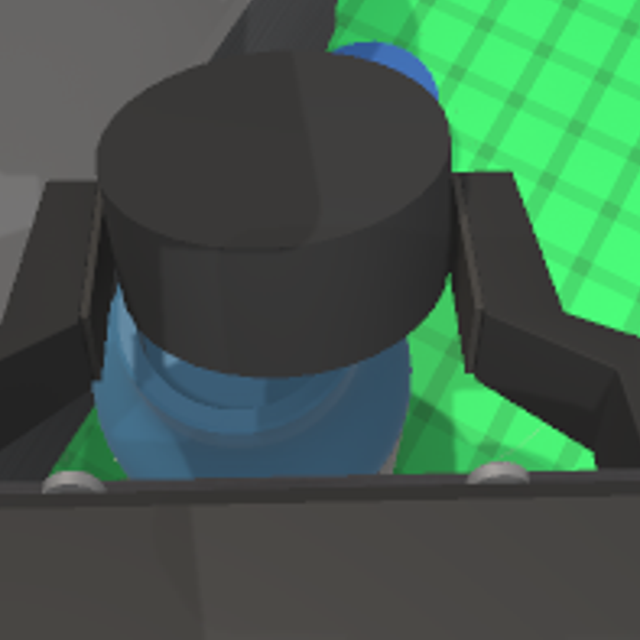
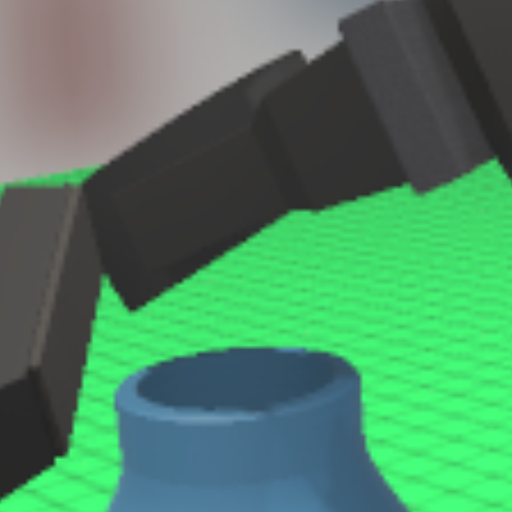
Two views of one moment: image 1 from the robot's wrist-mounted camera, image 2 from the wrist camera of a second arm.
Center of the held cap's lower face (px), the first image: (284,263)
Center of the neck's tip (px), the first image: (237,308)
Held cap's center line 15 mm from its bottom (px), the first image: (274,161)
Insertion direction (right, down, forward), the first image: [0.05, 0.37, 0.93]
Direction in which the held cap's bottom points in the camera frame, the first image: [0.08, 0.78, 0.62]
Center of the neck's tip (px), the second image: (236,378)
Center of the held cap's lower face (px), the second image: (249,236)
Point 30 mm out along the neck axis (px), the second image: (218,163)
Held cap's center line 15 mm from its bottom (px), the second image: (191,145)
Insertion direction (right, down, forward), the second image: [0.05, 0.97, 0.22]
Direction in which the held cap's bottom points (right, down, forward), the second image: [0.53, 0.84, 0.10]
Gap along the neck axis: 1.8 cm
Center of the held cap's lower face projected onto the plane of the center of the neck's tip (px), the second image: (260,364)
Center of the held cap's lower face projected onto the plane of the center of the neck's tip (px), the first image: (289,312)
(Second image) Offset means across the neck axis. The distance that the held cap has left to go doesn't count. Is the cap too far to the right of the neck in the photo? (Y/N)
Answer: Y
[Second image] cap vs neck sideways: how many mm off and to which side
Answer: 3 mm, right
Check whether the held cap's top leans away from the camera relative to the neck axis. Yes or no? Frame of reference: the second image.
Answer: Yes
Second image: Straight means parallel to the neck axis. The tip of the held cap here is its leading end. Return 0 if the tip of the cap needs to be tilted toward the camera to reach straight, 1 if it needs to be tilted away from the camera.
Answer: 1
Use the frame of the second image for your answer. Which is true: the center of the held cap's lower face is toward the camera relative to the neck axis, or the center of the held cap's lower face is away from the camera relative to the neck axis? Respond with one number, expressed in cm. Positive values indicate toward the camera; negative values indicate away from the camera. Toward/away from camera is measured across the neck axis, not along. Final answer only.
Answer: -0.6
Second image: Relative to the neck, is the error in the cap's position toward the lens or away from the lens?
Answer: Away from the lens
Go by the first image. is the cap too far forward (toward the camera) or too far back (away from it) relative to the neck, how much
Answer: too far forward, 2 mm
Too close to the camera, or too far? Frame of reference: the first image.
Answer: Too close.
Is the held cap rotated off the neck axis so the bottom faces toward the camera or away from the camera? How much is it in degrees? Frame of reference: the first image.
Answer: Toward, 30°
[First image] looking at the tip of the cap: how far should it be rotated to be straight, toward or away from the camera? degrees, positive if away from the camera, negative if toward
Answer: +30°
